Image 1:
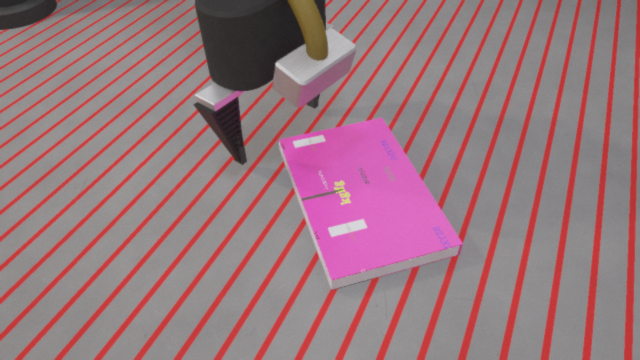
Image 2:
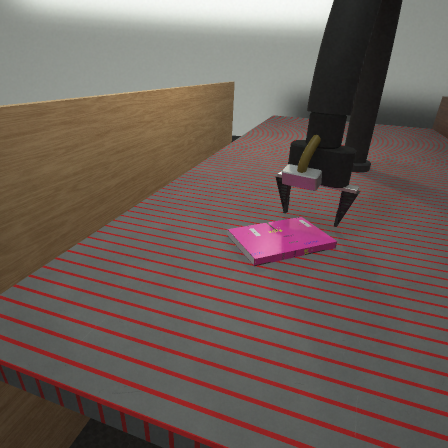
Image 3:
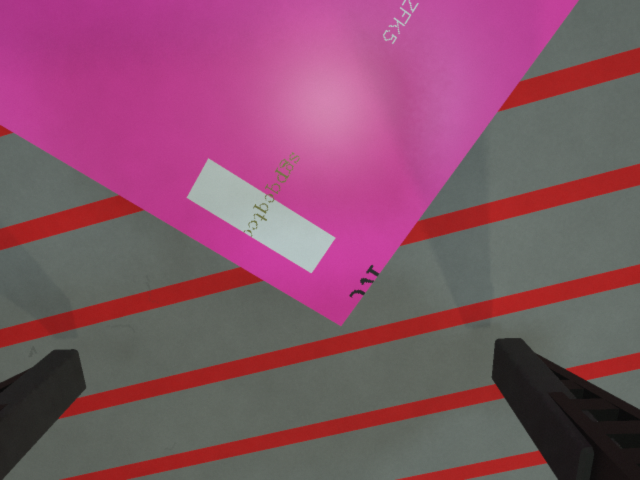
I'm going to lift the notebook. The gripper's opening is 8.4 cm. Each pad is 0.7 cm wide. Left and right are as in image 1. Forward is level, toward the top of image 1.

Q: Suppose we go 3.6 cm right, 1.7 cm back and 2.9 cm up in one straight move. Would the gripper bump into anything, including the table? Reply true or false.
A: false
